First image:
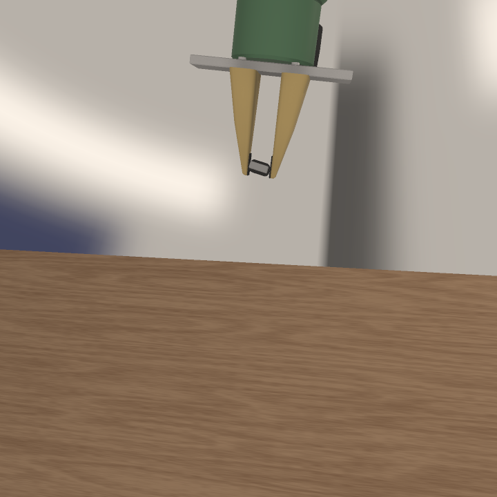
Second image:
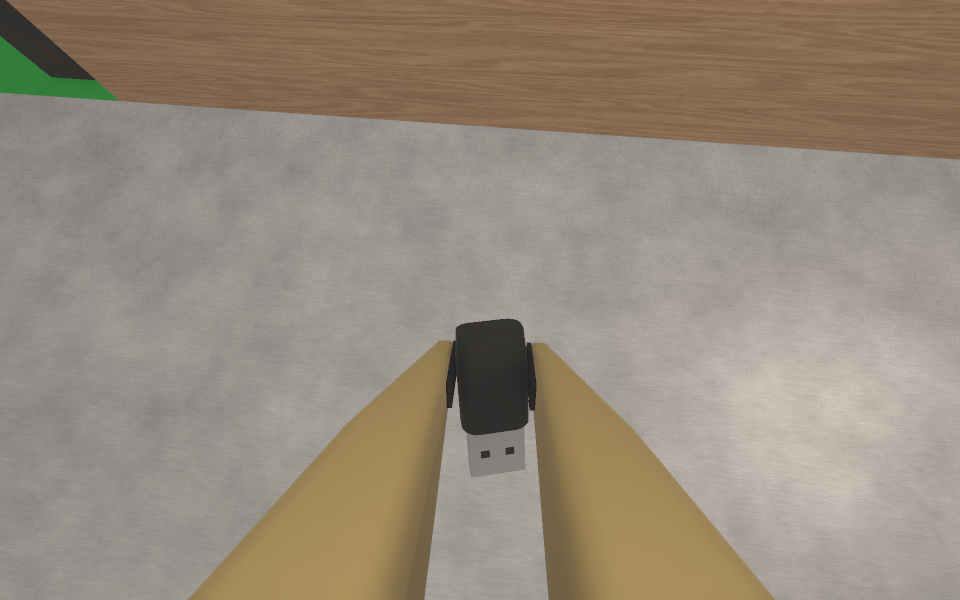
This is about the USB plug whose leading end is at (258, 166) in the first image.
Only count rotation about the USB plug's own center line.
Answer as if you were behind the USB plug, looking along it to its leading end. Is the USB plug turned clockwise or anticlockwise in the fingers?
Anticlockwise

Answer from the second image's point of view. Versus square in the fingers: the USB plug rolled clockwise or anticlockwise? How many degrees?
11° anticlockwise
